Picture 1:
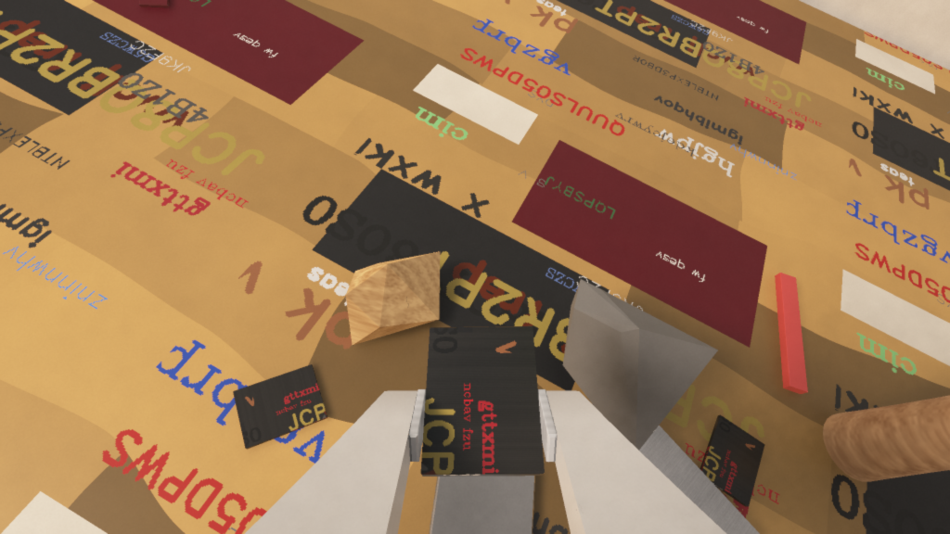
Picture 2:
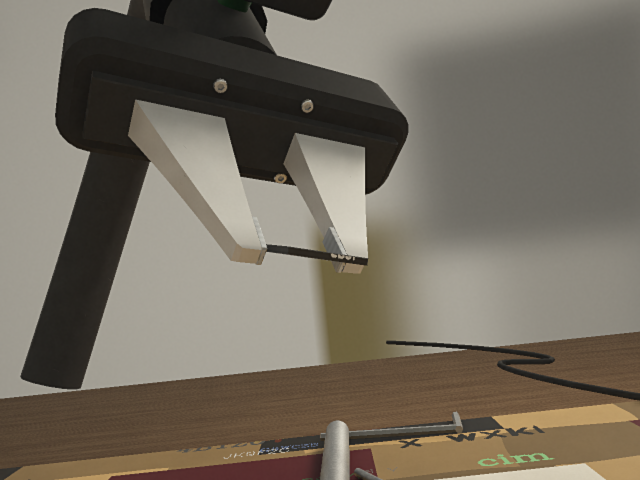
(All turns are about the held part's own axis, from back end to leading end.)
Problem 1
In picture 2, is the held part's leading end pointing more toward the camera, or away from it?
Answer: Toward

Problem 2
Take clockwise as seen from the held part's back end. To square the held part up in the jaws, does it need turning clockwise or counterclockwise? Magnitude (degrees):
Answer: 2 deg clockwise
